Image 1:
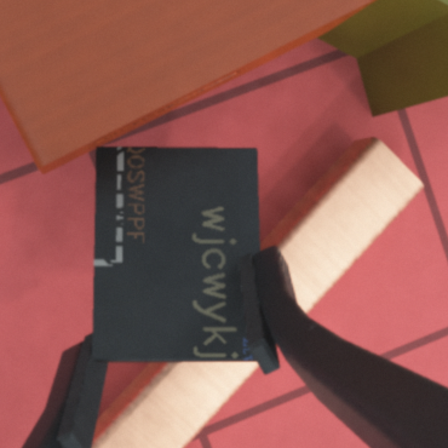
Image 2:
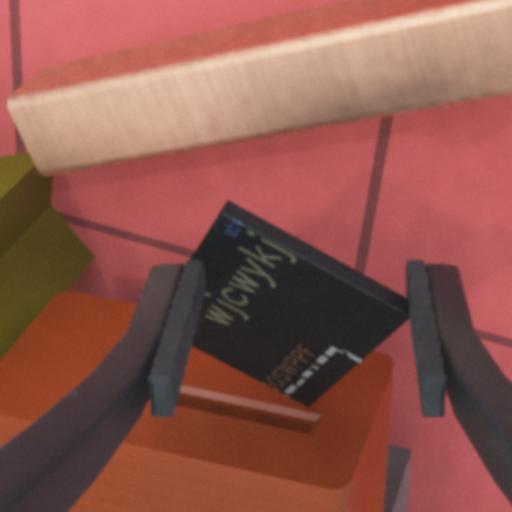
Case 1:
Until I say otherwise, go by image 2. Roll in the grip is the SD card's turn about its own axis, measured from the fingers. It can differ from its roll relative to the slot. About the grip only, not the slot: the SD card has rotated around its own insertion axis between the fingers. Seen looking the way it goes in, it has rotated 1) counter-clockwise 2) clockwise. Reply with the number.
2
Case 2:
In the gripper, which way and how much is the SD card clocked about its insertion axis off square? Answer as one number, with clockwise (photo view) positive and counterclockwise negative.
21°
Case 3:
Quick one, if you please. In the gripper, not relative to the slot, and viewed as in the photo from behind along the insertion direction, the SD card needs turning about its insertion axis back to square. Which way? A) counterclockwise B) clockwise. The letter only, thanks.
A
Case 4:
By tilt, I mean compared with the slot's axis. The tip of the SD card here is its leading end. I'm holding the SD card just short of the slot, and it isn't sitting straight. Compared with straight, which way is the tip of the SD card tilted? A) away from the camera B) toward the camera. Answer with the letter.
A
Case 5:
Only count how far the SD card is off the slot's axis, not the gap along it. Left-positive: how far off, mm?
-1.1 mm
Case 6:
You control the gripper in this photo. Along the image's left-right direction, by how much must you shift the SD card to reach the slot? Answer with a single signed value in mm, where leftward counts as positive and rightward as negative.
+1.1 mm
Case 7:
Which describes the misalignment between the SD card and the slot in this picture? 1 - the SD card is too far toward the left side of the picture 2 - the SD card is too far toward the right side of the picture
2
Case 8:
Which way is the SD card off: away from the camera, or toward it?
away
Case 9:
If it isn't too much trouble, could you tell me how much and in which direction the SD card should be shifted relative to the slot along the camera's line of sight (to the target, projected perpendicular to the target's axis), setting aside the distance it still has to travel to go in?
2.1 mm toward the camera
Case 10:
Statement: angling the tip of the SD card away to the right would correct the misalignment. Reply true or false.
true
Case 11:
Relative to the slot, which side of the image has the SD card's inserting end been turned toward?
Left
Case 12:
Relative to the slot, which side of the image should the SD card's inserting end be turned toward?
Right
